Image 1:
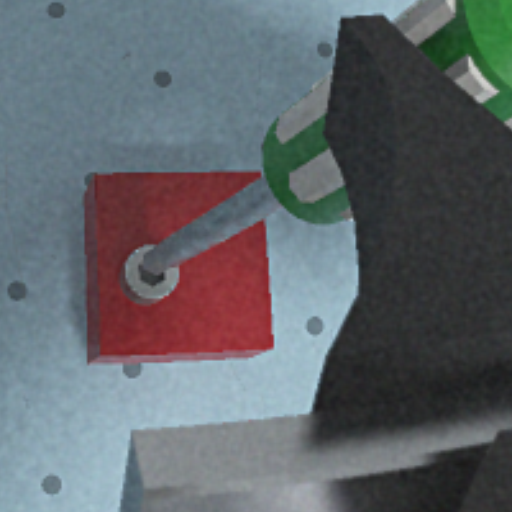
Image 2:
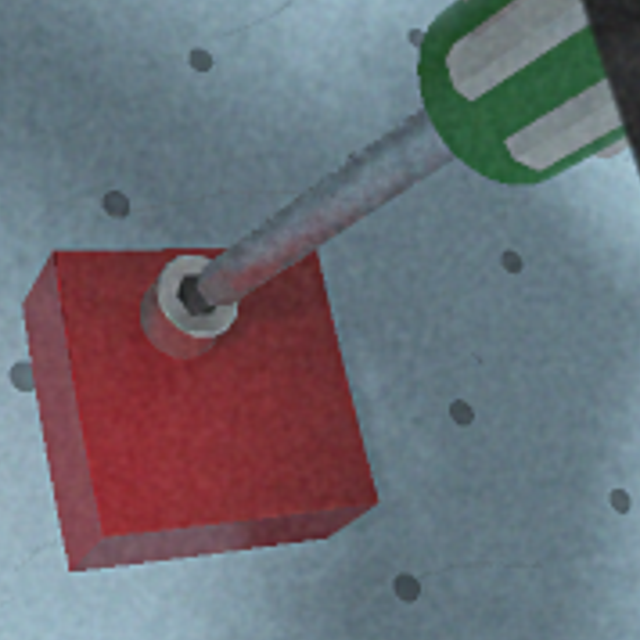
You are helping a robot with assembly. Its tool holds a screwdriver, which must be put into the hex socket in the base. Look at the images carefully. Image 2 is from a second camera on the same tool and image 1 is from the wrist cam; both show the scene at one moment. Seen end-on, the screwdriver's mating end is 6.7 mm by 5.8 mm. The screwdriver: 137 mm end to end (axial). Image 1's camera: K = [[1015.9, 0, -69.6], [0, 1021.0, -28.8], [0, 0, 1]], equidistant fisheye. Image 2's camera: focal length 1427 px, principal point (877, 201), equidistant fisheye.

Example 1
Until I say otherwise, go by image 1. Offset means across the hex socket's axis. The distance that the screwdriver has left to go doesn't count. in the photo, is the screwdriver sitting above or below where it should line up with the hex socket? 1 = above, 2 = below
1

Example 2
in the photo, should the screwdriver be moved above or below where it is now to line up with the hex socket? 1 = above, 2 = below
2

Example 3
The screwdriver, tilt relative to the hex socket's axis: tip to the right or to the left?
left

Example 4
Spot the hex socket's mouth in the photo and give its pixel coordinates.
(152, 271)

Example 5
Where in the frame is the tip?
(154, 261)

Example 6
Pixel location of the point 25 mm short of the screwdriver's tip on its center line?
(196, 237)

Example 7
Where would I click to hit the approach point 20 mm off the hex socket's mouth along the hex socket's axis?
(171, 254)

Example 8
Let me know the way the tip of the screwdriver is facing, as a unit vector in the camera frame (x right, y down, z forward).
[-0.15, 0.45, 0.88]

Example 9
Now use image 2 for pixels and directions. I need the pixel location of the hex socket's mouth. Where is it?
(198, 294)

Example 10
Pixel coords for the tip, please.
(216, 286)

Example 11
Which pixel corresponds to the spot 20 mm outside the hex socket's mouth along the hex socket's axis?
(248, 234)

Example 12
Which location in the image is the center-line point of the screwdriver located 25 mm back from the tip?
(286, 237)

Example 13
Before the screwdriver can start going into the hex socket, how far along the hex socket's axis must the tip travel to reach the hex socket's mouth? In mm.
2.6 mm

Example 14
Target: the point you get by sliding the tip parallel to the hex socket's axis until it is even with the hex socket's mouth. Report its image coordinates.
(210, 294)

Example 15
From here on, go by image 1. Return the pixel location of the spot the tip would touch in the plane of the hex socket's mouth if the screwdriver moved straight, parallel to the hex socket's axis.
(152, 263)

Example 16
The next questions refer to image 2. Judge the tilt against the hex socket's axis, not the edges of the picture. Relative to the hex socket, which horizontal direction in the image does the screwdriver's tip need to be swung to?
Right
